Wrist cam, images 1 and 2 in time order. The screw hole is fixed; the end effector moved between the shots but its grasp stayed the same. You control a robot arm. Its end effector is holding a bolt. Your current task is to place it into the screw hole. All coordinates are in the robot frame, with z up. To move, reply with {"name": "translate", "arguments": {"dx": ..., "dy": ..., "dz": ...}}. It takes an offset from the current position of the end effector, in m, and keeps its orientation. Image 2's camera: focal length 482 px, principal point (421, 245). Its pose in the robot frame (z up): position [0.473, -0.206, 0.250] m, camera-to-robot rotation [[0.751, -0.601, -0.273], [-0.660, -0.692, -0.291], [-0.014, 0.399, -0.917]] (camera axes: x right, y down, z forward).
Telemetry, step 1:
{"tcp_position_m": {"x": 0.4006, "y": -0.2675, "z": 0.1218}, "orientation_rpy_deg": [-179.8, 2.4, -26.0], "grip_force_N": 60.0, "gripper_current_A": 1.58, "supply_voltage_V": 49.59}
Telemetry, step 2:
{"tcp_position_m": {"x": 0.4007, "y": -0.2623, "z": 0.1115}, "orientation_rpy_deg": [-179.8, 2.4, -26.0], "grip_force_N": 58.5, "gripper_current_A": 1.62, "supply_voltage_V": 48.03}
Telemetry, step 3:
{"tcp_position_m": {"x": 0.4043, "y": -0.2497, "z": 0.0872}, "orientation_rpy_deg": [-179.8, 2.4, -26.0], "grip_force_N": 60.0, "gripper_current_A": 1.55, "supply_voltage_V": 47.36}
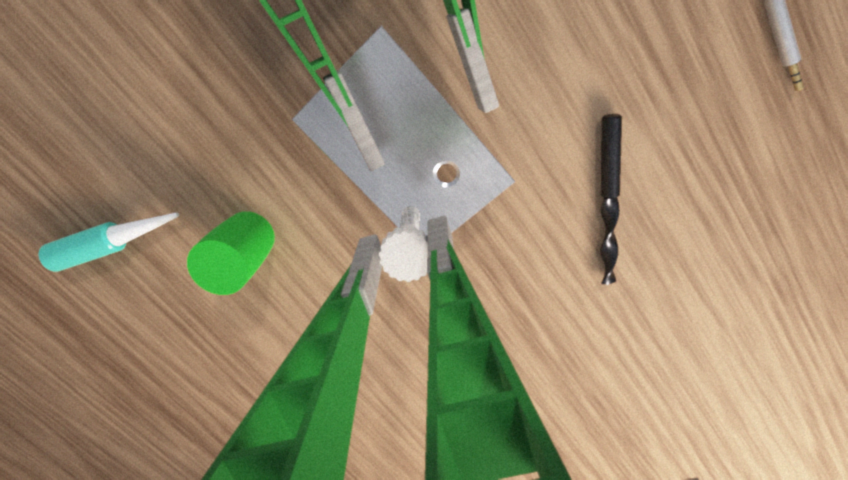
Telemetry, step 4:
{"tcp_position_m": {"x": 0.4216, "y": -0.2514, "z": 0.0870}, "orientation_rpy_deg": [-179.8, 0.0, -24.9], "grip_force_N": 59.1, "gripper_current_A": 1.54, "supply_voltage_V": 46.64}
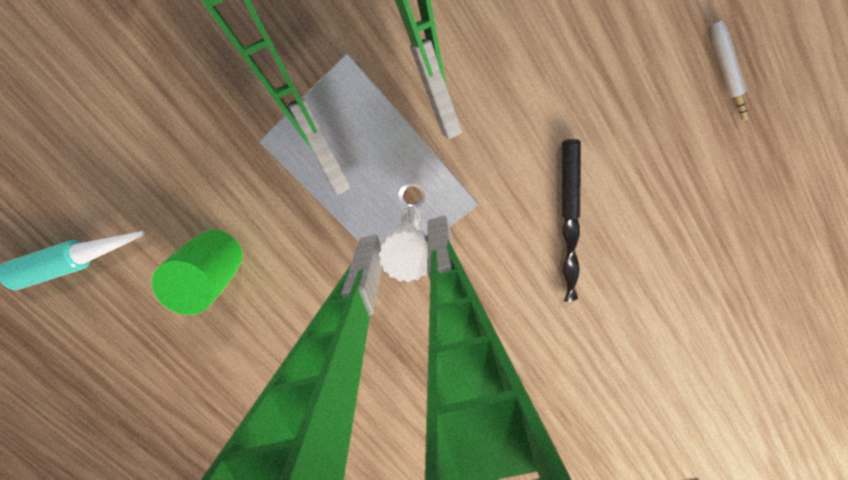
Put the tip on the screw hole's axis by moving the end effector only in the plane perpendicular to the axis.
{"name": "translate", "arguments": {"dx": -0.0007, "dy": -0.0002, "dz": 0.0000}}
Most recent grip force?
59.1 N
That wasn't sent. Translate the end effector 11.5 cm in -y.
{"name": "translate", "arguments": {"dx": 0.0000, "dy": -0.1150, "dz": 0.0000}}
